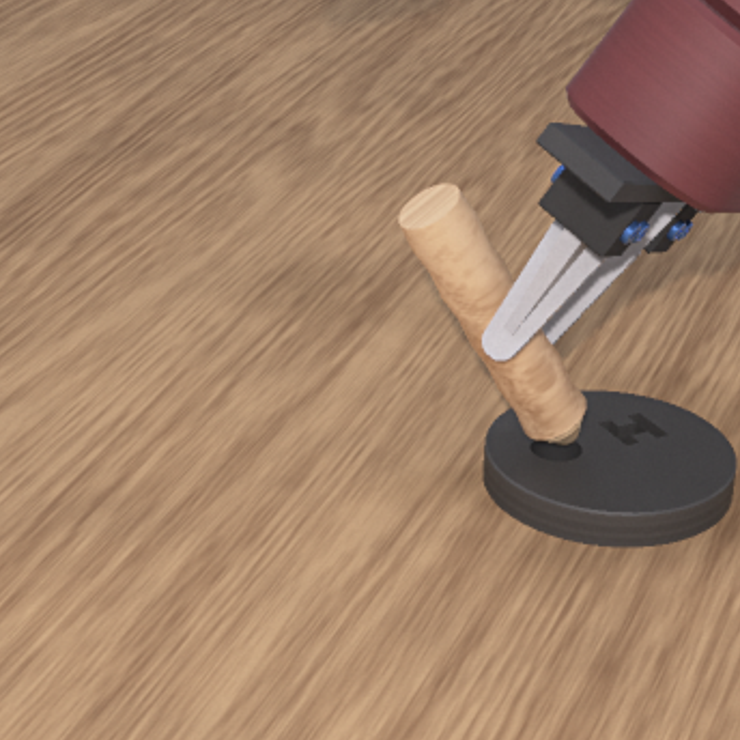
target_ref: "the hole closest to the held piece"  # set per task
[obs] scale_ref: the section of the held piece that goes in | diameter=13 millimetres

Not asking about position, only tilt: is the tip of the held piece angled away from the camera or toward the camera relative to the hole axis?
away

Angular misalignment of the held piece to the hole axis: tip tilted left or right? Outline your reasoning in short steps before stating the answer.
Tip at (567, 436)
50 mm back along its center line: (483, 297)
If it were straight, that would be at (583, 262)
The difference has a component of 96.1 px left
At about 3.99 px/mm, that's 96.1 / 3.99 = 24.1 mm
Its upper end leans asin(24.1 / 50) = 29° that way, so its tip points right
Final answer: right

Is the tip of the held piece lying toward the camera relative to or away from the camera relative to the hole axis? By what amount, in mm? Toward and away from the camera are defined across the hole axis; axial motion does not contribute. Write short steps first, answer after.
Tip at (567, 436), hole at (556, 448)
Gap along the axis ≈ 1.8 mm
Pushed straight in, it lands at (567, 442)
Its miss has a component of 7.1 px away from the camera
Scale that way ≈ 1.84 px/mm
Offset = 7.1 / 1.84 = 3.9 mm
Final answer: 3.9 mm away

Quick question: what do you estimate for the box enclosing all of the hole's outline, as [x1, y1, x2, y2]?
[530, 435, 582, 461]

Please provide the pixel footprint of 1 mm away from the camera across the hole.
1.9

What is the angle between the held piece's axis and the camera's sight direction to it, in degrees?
54

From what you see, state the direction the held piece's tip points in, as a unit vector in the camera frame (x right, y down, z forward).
[0.44, 0.70, 0.56]

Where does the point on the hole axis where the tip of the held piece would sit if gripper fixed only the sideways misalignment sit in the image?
(556, 442)

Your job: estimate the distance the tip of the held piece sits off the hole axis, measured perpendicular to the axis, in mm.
4.7

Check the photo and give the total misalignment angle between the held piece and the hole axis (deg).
31
